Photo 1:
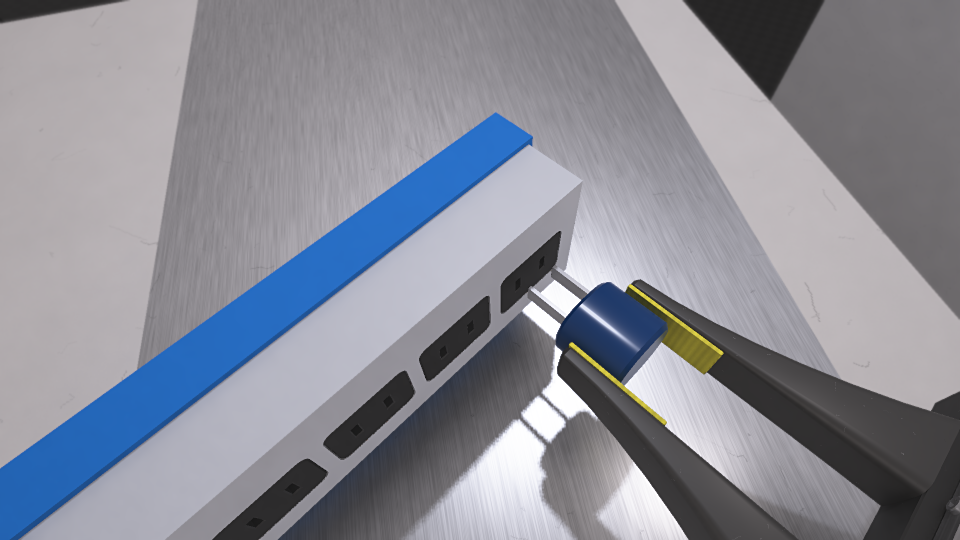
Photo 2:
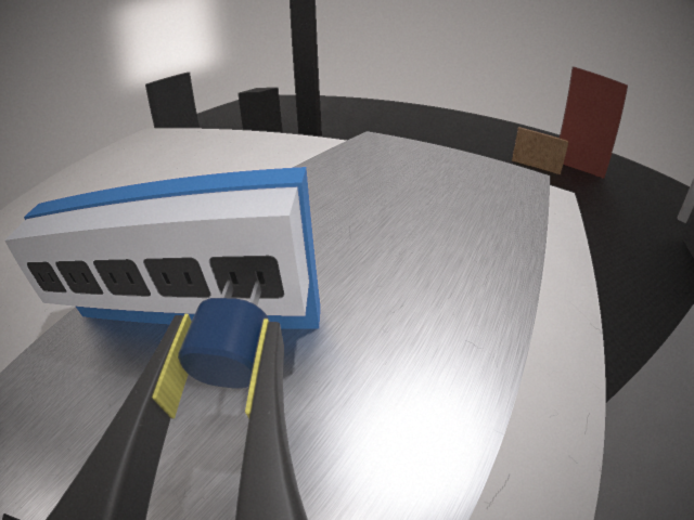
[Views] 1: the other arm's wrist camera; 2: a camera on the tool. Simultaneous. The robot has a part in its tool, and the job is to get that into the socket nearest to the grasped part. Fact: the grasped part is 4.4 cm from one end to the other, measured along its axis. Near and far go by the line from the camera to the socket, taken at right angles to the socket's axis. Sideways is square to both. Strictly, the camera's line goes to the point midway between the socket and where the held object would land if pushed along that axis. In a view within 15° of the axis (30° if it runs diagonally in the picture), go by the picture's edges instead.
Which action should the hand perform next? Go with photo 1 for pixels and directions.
Twist the part 3.1° counterclockwise, as seen from its tail end. Then push it straight in.
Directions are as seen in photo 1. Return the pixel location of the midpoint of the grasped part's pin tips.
x=540, y=280
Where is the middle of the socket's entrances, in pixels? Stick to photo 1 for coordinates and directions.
x=530, y=273
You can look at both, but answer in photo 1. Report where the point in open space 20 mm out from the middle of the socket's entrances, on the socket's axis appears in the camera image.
x=573, y=307
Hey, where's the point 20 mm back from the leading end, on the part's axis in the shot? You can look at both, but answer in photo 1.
x=584, y=314
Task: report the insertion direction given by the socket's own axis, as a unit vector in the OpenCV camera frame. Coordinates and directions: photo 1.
[-0.70, -0.59, 0.40]
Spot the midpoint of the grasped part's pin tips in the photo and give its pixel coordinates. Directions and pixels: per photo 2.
x=244, y=285
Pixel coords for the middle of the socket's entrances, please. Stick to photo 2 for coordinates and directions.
x=246, y=278
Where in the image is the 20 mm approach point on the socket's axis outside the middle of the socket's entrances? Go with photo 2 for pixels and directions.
x=235, y=312
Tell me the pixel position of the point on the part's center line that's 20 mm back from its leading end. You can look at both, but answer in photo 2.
x=232, y=320
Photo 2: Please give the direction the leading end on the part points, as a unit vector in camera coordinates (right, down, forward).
[0.00, -0.61, 0.80]
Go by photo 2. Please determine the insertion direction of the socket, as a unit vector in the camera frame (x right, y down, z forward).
[-0.01, -0.63, 0.78]
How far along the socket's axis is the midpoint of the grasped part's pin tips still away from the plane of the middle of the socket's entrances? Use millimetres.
4.6 mm
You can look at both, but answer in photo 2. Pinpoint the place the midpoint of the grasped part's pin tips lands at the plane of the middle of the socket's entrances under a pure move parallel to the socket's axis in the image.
x=247, y=278
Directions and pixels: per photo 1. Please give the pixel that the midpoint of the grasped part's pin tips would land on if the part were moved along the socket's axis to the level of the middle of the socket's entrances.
x=531, y=272
